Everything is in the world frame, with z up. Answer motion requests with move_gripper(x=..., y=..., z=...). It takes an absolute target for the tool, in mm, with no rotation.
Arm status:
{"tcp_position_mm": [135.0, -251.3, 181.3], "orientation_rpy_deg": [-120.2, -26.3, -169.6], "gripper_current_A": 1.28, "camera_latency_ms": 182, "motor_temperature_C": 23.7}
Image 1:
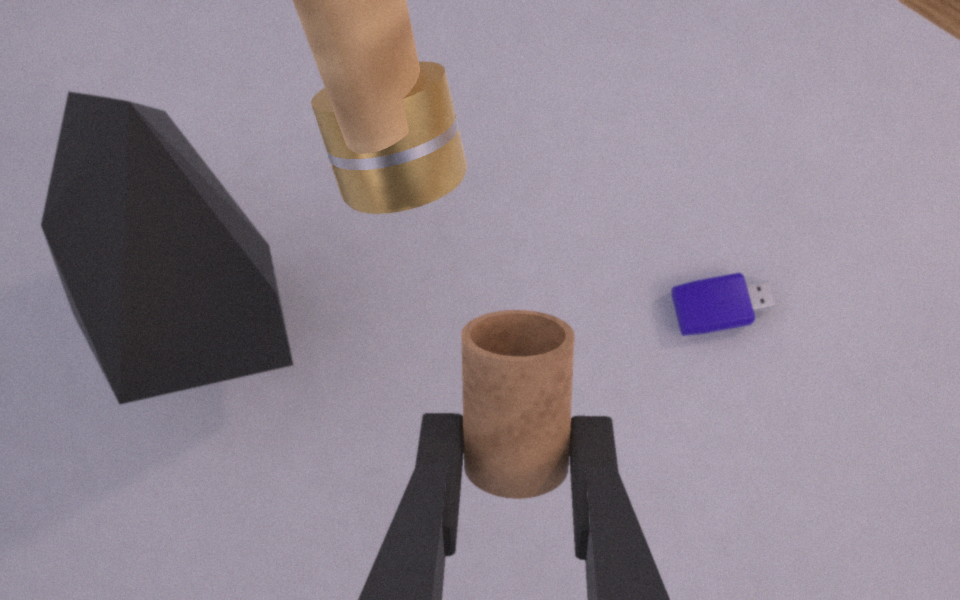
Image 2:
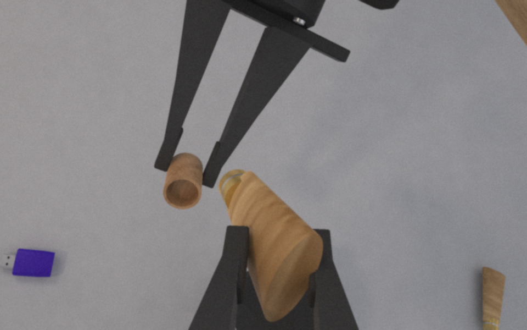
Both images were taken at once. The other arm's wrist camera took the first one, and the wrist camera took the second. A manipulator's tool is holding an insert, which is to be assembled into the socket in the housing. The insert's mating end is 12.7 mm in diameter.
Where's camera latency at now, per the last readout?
182 ms
